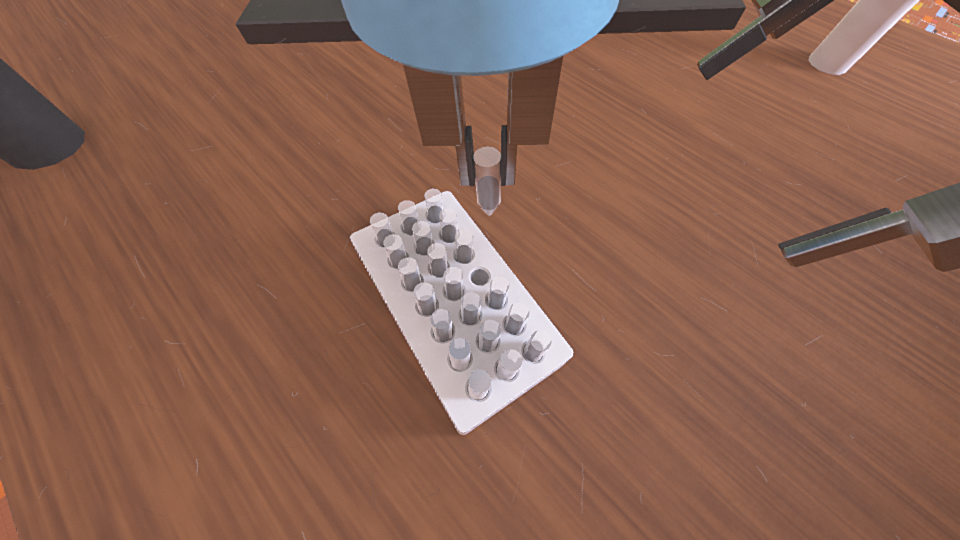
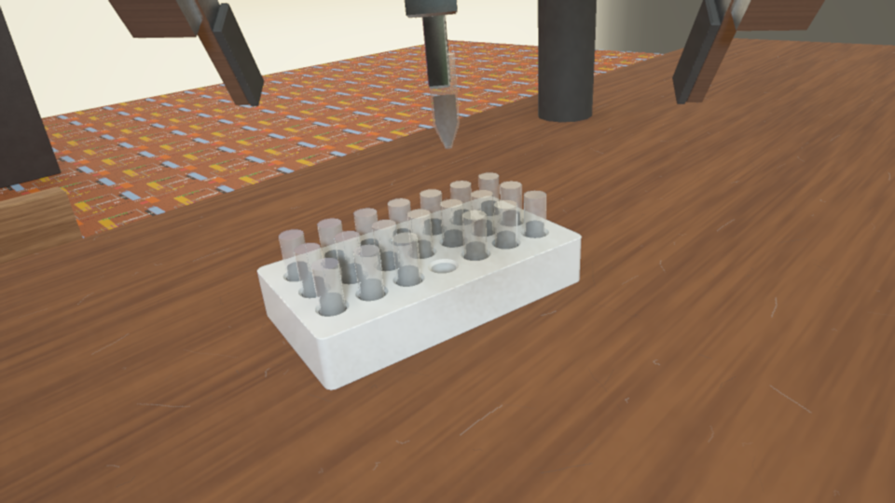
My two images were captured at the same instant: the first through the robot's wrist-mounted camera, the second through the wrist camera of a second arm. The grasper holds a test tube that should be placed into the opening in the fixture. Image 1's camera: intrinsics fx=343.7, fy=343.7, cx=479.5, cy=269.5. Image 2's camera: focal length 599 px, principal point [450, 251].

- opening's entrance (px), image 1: [479, 276]
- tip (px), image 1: [489, 213]
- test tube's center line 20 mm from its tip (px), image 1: [488, 188]
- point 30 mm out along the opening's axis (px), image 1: [481, 253]
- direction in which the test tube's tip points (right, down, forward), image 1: [0.05, 0.46, 0.89]
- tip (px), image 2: [448, 147]
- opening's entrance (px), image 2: [443, 266]
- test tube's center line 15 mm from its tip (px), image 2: [445, 114]
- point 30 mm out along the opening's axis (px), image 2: [439, 210]
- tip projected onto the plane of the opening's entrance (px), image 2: [455, 267]
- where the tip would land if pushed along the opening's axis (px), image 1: [483, 268]
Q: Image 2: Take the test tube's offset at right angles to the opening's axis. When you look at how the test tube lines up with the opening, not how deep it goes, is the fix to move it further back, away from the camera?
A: Yes
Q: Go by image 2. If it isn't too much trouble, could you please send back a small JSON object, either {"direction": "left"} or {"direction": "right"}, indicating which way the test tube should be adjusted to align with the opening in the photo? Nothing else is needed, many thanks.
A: {"direction": "left"}
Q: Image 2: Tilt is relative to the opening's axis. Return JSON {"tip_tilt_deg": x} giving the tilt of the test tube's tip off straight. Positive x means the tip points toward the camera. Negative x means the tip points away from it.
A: {"tip_tilt_deg": 5}
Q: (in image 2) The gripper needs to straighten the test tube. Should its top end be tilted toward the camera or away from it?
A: toward
